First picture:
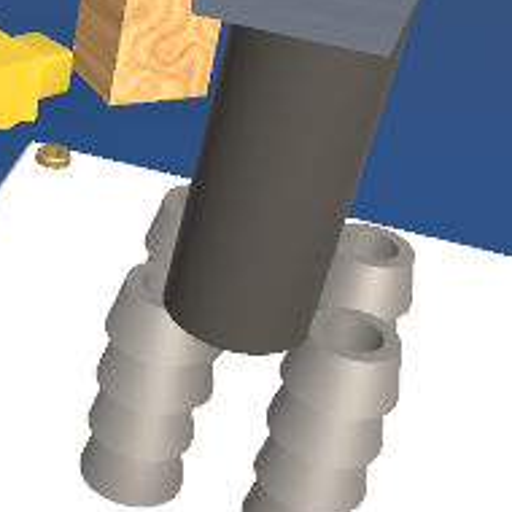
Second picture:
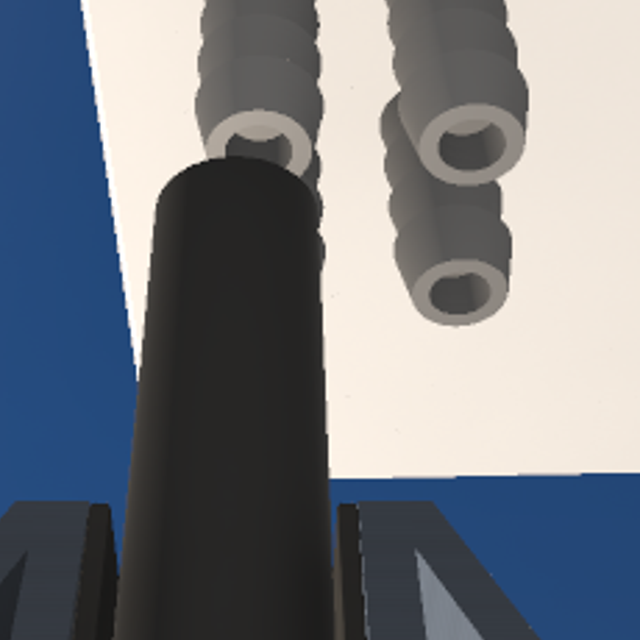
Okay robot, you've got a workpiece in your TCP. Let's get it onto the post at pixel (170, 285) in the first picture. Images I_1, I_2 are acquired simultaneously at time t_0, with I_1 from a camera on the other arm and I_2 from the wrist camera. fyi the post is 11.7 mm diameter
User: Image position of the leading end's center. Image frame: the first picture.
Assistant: (234, 311)
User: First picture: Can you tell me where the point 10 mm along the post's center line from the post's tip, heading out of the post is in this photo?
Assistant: (188, 202)
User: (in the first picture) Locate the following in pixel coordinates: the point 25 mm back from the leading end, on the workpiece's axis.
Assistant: (299, 88)
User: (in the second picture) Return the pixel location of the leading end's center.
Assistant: (236, 213)
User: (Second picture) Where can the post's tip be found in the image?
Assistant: (258, 151)
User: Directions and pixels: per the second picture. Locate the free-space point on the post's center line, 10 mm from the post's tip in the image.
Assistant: (258, 232)
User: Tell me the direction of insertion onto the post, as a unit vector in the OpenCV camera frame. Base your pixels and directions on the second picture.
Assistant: [0.00, -0.61, 0.79]
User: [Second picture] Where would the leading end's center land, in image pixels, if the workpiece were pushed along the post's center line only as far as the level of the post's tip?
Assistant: (236, 211)
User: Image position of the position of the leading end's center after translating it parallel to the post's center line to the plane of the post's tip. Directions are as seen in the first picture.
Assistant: (234, 314)
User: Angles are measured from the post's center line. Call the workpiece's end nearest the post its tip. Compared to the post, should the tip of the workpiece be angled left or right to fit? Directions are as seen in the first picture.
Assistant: Right.
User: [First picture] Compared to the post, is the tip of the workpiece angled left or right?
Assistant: Left.
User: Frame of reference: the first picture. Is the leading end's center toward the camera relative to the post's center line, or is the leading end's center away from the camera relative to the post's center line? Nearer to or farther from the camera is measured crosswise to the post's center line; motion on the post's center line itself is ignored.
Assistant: toward
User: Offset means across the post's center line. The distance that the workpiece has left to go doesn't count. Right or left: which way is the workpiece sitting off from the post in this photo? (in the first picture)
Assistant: right
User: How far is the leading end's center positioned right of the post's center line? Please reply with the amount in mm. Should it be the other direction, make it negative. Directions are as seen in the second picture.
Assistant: -1.9
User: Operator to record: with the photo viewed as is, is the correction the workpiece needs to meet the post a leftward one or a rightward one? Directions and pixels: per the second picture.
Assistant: Rightward
